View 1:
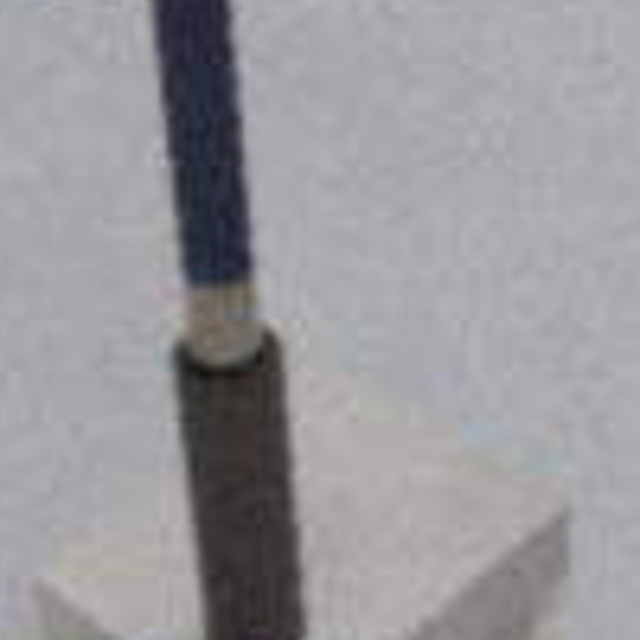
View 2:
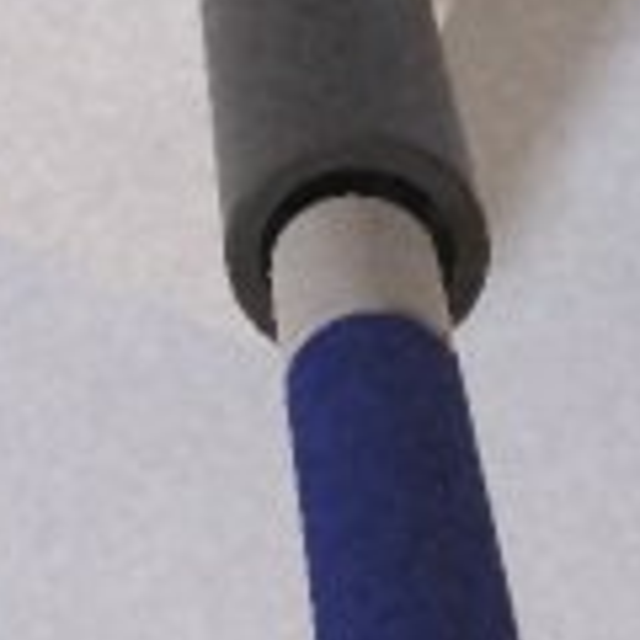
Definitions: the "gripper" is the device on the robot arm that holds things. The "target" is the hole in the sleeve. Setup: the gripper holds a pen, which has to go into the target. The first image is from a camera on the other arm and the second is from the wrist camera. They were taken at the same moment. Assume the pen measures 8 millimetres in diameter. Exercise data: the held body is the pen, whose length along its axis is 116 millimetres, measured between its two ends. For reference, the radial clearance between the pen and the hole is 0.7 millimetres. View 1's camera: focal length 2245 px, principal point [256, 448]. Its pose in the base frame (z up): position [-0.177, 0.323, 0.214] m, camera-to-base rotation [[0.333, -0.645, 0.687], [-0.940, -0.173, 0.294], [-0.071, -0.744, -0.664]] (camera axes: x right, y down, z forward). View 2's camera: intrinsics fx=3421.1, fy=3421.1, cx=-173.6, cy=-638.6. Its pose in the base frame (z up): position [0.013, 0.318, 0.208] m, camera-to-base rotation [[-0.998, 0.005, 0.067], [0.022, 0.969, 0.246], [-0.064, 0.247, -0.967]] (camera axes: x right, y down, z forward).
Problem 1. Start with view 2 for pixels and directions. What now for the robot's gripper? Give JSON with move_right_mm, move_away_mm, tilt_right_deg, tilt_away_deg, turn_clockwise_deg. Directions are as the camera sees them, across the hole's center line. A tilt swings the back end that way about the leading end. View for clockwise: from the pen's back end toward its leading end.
{"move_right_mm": 0.3, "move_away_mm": -0.1, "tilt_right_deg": 0, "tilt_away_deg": 0, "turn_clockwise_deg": 0}
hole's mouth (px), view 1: [227, 351]
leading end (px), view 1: [226, 348]
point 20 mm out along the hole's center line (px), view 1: [211, 203]
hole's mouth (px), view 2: [357, 256]
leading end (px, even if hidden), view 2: [352, 260]
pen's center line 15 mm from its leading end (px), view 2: [381, 431]
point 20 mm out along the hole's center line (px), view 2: [398, 491]
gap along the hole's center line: 0.2 mm
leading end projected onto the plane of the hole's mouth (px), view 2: [352, 259]
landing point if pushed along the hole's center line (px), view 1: [226, 349]
